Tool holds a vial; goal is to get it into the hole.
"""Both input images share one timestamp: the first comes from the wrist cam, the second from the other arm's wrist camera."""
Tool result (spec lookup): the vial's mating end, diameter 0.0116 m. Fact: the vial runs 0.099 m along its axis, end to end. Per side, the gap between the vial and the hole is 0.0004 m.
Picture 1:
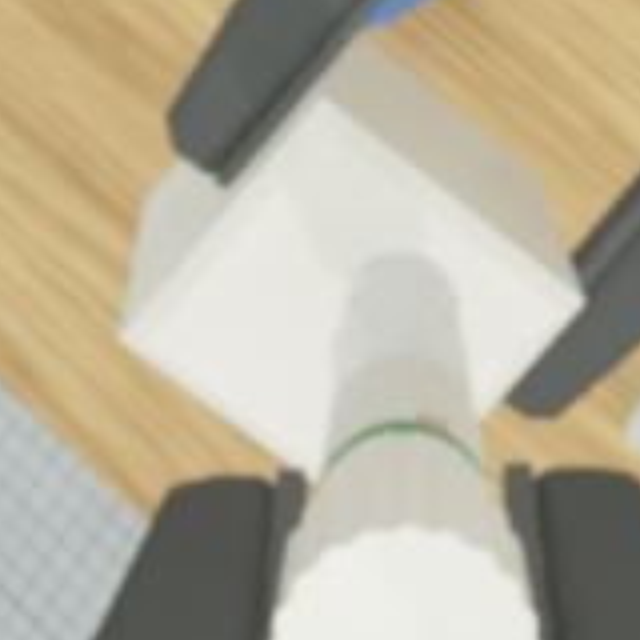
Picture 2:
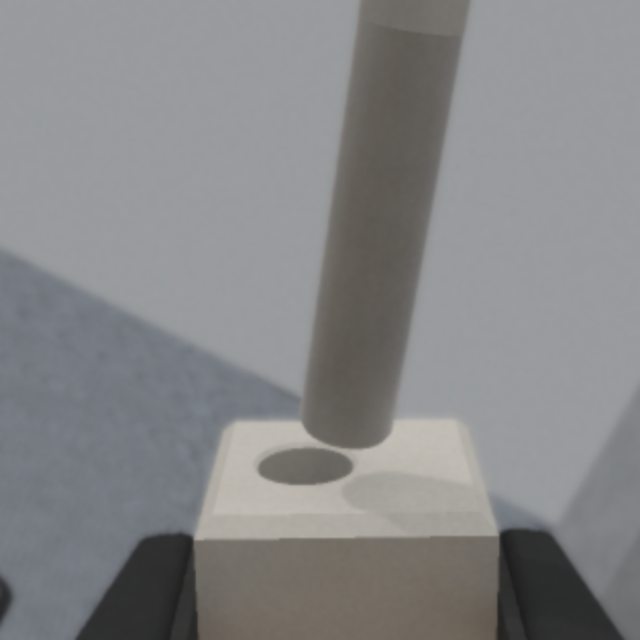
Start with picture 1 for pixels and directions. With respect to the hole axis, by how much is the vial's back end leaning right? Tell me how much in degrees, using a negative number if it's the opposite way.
-2
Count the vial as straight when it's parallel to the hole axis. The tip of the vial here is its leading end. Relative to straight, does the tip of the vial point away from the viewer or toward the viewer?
away
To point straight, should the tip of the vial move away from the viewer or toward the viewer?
toward
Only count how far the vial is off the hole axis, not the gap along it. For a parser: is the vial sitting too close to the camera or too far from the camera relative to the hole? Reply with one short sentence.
It is too close to the camera.
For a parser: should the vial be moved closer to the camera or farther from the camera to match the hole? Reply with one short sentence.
It should be moved farther from the camera.
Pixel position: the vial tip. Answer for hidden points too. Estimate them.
(400, 306)
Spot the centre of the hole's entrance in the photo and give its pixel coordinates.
(393, 356)
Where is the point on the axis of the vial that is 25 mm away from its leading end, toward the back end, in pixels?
(401, 361)
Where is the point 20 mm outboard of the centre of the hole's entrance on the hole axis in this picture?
(404, 438)
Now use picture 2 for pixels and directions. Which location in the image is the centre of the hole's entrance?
(305, 462)
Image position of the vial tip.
(345, 427)
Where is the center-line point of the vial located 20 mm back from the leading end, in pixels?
(370, 275)
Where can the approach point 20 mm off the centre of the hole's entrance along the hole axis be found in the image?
(302, 314)
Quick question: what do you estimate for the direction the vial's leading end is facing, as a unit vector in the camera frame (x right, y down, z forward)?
[-0.15, 0.93, 0.35]
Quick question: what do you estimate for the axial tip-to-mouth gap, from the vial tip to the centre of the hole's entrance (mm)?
8
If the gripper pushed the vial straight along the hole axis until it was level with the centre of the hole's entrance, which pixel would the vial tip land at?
(345, 484)
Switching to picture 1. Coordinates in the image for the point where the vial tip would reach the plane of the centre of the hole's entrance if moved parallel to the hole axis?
(396, 279)
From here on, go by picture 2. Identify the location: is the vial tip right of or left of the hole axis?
right
